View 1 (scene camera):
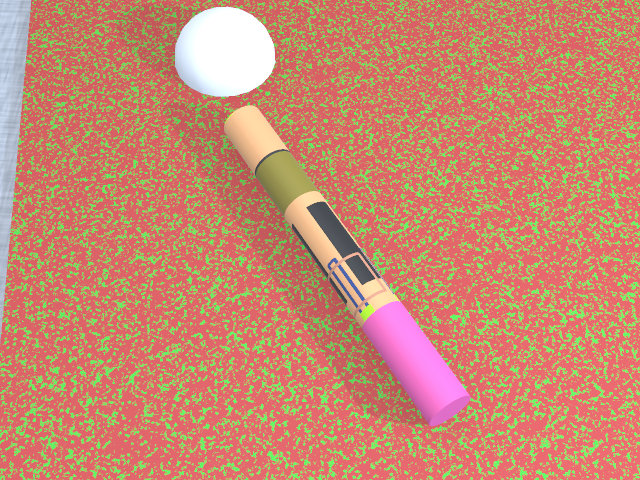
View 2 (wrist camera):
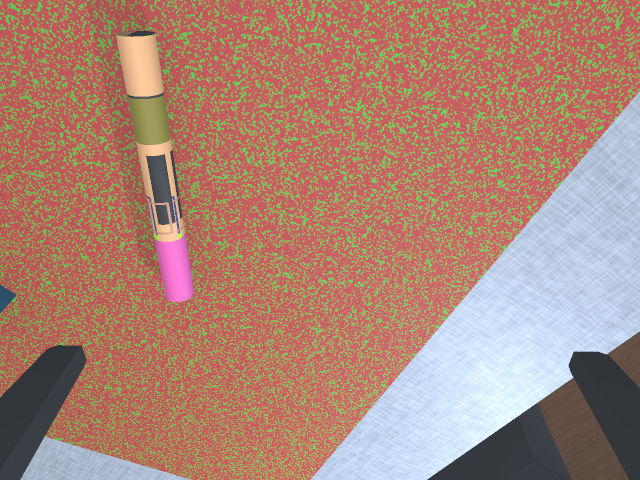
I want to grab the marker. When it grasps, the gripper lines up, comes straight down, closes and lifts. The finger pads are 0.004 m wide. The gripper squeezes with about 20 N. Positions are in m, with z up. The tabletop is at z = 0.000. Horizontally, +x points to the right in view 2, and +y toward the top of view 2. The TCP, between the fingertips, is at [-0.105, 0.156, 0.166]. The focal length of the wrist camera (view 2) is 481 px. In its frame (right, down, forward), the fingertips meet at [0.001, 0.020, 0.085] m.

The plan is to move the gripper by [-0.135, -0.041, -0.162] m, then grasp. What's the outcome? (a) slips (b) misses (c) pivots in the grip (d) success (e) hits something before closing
e

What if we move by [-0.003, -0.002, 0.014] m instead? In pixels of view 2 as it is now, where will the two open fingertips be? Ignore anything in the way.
[29, 424] and [588, 432]

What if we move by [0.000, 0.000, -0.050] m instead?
[165, 216] and [489, 218]

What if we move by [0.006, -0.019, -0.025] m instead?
[174, 334] and [531, 338]

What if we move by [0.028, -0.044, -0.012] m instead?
[265, 449] and [619, 454]

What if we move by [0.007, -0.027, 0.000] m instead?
[150, 448] and [568, 454]
